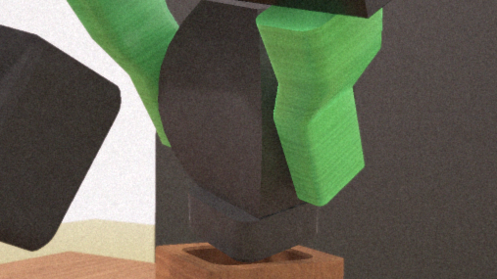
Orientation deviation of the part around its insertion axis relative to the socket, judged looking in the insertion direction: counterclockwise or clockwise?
counterclockwise
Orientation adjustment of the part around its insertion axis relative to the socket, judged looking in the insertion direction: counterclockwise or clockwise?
clockwise
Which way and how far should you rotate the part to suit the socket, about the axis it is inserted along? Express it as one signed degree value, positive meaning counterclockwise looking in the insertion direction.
-11°
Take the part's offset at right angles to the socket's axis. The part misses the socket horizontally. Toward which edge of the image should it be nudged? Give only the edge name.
left
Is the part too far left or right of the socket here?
right
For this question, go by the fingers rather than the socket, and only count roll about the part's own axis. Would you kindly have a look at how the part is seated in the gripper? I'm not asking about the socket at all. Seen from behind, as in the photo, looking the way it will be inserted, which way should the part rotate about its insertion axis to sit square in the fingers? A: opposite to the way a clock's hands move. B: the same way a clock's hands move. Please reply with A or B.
A
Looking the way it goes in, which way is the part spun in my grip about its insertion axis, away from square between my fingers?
Clockwise
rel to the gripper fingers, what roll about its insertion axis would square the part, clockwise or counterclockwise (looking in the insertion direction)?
counterclockwise
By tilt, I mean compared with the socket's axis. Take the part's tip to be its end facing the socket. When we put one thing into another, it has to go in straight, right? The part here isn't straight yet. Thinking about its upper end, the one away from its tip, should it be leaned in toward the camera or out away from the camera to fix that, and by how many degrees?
Out away from the camera, 19 degrees.
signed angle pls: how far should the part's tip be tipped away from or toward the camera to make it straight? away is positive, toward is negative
-19°
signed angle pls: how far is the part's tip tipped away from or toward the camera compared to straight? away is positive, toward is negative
+19°
